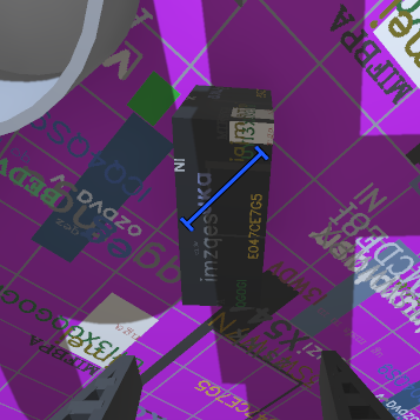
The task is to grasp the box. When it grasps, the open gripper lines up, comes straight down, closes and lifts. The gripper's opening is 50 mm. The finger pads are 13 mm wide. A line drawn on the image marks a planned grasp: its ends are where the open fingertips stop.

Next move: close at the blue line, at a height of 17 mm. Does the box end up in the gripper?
No
